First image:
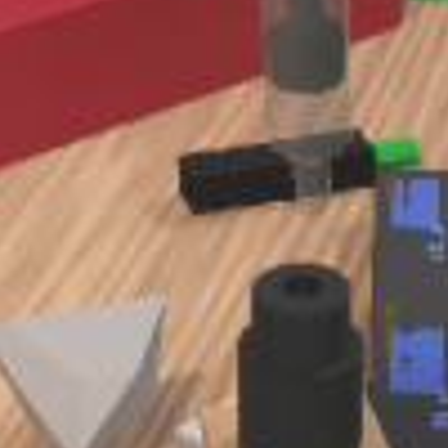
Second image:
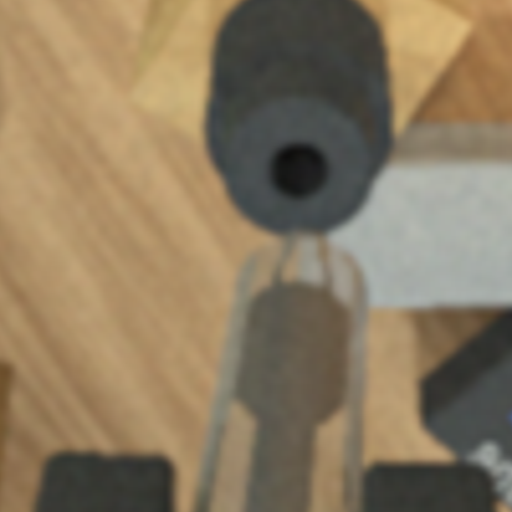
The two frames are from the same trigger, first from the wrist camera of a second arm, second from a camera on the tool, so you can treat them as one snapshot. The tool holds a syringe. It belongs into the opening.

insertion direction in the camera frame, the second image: [-0.02, -0.38, 0.93]
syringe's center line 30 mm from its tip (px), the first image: [304, 10]
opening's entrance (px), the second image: [298, 170]
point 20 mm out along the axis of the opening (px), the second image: [297, 268]
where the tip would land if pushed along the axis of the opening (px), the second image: [306, 197]
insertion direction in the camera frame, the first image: [0.01, 0.84, 0.55]
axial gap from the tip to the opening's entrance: 10.8 mm
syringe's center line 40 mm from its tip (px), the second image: [284, 444]

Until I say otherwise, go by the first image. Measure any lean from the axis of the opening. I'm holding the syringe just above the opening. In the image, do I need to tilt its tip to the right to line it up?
No

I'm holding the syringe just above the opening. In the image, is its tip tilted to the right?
Yes
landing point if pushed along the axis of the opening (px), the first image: [311, 277]

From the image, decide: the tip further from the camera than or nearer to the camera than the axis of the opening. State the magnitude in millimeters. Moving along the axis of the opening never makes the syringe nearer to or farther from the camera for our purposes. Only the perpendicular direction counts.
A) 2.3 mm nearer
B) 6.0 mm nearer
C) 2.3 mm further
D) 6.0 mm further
C

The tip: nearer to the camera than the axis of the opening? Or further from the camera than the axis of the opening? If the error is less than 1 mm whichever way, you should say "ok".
further
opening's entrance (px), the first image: [301, 286]
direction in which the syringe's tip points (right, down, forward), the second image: [0.02, -0.28, 0.96]
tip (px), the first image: [312, 209]

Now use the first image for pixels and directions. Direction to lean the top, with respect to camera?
Away from the camera.

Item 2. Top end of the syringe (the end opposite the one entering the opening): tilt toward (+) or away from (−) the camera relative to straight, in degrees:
6°
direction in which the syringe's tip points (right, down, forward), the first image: [0.06, 0.78, 0.62]
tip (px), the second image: [306, 248]
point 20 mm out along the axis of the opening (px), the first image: [303, 155]
